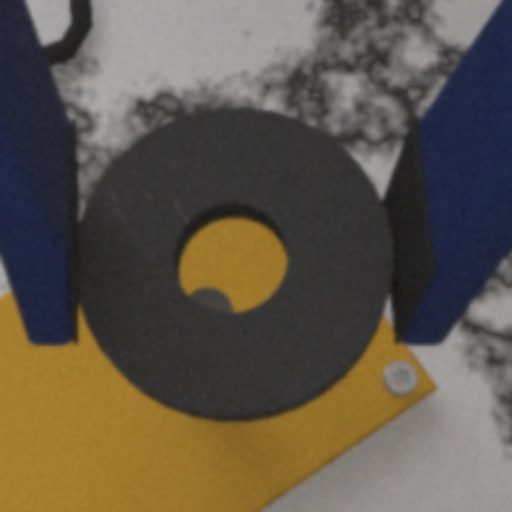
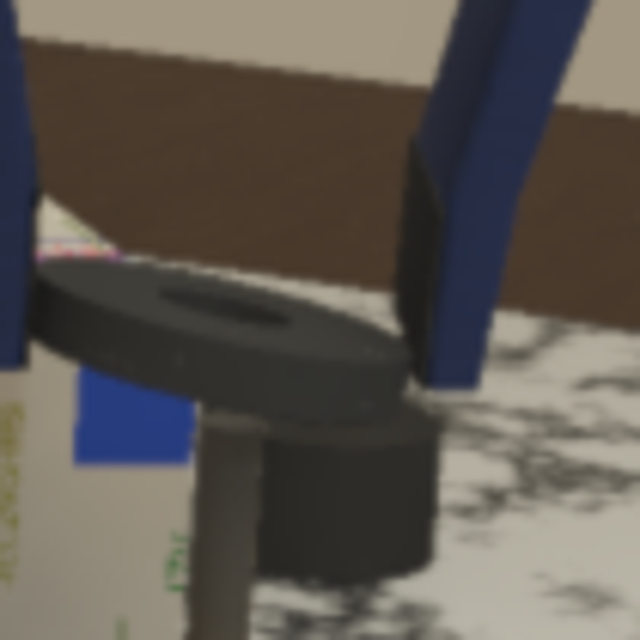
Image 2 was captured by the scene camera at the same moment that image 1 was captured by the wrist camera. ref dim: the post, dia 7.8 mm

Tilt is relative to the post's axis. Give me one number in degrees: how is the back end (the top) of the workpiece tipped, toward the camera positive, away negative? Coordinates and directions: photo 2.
-3°
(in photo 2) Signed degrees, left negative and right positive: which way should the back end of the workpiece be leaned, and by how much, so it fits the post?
-9°
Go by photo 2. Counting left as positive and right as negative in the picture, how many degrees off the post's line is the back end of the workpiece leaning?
-9°
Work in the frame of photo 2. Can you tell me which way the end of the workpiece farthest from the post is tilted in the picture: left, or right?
Right
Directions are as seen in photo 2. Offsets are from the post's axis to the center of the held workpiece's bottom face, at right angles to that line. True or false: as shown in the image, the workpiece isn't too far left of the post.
False
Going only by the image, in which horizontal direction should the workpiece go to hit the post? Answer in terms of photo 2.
Rightward
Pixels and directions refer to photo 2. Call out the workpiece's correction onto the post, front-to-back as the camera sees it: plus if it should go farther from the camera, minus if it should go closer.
+5 mm
